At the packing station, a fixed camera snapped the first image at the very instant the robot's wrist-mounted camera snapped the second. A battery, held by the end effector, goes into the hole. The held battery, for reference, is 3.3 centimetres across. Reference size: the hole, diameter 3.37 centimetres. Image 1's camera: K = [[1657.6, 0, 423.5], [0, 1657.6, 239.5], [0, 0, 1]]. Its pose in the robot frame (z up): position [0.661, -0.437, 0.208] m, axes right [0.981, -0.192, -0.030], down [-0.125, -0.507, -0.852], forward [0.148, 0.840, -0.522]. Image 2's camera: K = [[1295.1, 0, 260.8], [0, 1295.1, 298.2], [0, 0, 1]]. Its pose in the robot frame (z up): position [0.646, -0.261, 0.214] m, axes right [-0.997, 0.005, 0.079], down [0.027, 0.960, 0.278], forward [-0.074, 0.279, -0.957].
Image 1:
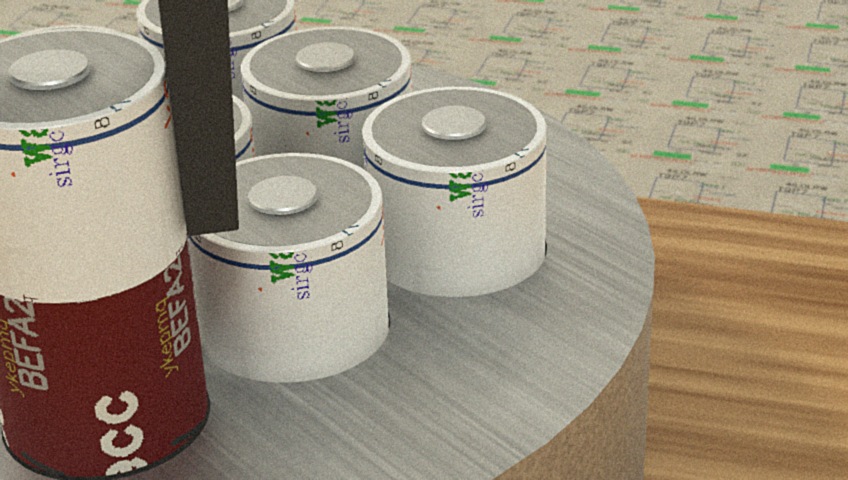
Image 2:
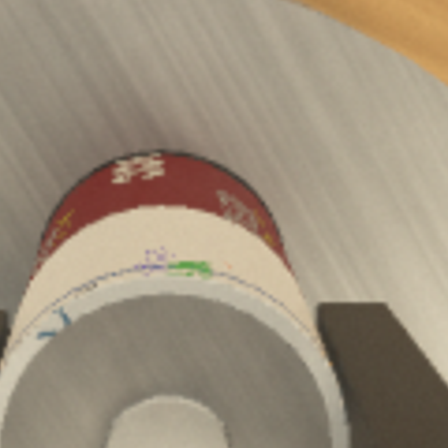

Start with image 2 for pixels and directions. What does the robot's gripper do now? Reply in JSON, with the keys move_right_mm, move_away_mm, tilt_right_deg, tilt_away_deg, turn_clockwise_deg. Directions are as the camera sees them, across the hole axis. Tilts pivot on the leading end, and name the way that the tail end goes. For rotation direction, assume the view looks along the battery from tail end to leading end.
{"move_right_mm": 0.0, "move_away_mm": -0.2, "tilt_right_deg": 0, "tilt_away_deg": 0, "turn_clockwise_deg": 0}
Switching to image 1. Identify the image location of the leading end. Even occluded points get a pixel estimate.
[106, 413]
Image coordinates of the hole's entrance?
[106, 414]
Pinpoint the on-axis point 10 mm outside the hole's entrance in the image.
[98, 364]
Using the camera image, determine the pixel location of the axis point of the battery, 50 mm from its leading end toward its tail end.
[61, 141]
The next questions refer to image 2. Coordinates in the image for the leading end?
[162, 275]
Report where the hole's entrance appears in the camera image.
[162, 273]
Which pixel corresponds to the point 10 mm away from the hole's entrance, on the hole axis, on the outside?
[162, 294]
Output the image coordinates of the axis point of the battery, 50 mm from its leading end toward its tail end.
[166, 409]
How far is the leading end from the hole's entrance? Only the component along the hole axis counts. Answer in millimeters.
0.2 mm
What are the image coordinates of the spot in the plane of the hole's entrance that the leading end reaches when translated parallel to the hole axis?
[162, 275]
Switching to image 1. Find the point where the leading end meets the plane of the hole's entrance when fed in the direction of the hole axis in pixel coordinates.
[106, 414]
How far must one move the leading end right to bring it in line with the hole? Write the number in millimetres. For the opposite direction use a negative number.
0.0
